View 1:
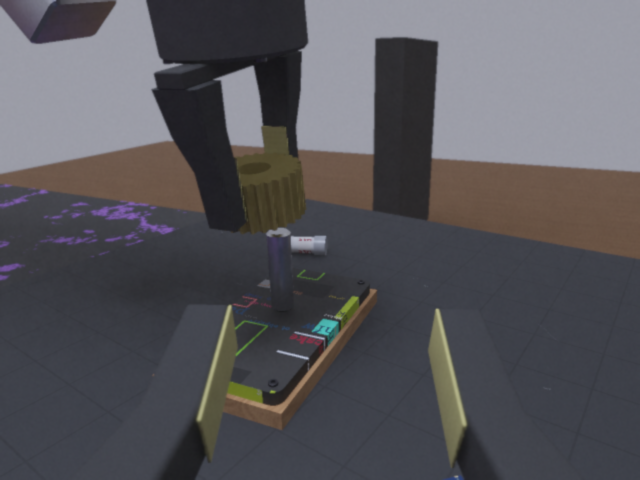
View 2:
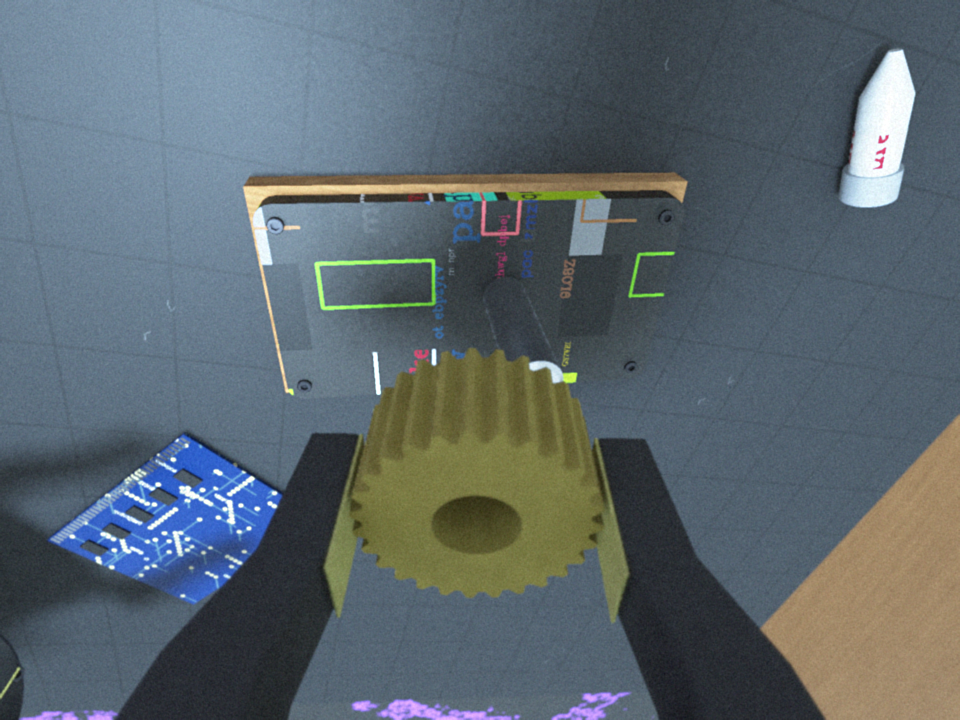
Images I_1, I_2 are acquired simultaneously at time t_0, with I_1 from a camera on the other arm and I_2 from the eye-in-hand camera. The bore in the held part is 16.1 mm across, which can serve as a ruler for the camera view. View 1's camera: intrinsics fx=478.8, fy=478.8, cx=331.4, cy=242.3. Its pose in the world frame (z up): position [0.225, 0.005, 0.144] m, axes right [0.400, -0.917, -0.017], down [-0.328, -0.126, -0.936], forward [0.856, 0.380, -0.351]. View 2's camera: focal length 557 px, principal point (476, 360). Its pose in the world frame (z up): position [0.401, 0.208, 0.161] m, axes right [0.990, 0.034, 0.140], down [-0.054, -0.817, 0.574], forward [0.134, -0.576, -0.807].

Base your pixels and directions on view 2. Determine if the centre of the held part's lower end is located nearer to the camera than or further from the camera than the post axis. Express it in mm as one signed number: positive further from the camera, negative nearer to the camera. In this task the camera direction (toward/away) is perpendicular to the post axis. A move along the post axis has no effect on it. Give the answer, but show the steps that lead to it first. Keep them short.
View 2: leading end at (478, 435), post at (538, 386)
View 1: leading end at (260, 212), post at (278, 231)
Let g be the gap along the axis, d the offset away from view 2's camera, and s the offset to the right in view 2
s ≈ -15.8 mm
In view 2 it looks 5.3 mm out along the axis: 0.65 g + 0.76 d + 0.07 s = 5.3
In view 1 it looks 9.4 mm out along the axis: 0.95 g - 0.08 d + 0.31 s = 9.4
Solving: g = 14.7 mm, d = -4.1 mm
Final answer: -4.1

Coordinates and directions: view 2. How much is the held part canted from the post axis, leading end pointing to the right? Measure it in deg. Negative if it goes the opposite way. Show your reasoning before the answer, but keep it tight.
Leading end at (478, 435)
20 mm back along its center line: (476, 512)
If it were straight, that would be at (493, 511)
The difference has a component of 16.6 px to the left
At about 5.52 px/mm, that's 16.6 / 5.52 = 3.0 mm
Its tail end leans asin(3.0 / 20) = 9° that way, so its leading end points to the right
Final answer: 9
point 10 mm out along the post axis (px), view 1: (277, 212)
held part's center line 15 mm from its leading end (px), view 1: (256, 184)
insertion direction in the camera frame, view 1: [0.02, 0.94, 0.35]
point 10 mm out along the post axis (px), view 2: (548, 414)
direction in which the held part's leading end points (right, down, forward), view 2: [0.01, -0.58, 0.81]
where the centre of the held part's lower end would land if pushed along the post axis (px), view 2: (469, 392)
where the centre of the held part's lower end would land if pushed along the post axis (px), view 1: (262, 241)

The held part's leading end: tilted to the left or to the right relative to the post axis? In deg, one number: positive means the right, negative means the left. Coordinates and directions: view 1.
4

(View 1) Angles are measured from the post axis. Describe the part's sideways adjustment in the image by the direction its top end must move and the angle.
Right, 4°
